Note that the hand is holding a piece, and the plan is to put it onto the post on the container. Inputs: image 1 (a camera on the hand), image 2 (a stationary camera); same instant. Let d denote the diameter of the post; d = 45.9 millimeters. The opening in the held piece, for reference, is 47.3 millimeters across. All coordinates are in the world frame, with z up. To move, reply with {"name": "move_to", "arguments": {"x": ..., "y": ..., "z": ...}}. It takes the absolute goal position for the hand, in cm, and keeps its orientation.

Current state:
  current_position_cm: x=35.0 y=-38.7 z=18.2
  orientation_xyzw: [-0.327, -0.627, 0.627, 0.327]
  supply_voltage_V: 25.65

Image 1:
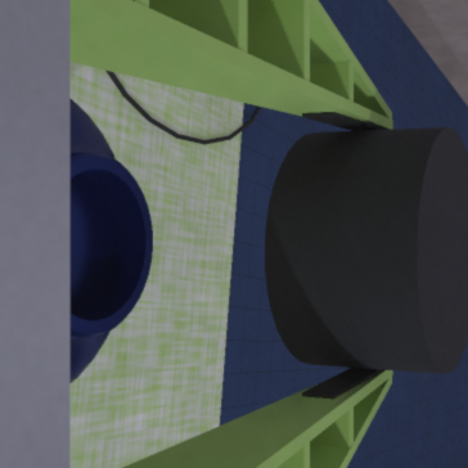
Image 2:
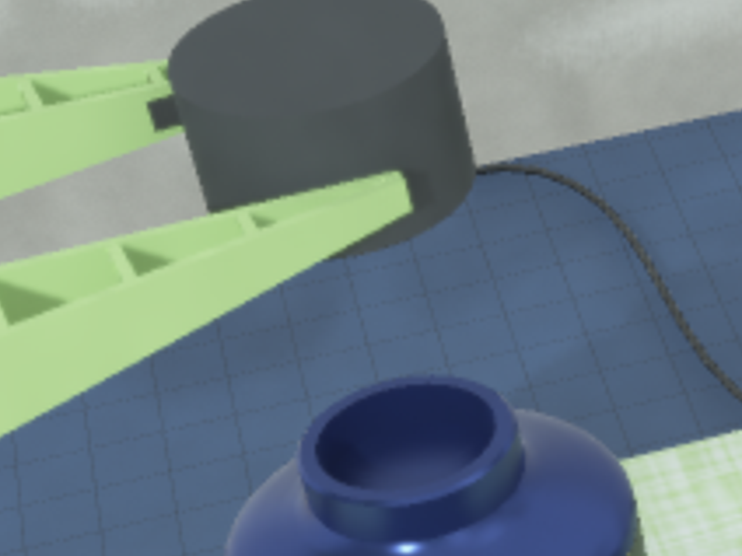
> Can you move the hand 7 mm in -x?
{"name": "move_to", "arguments": {"x": 34.3, "y": -38.7, "z": 18.2}}
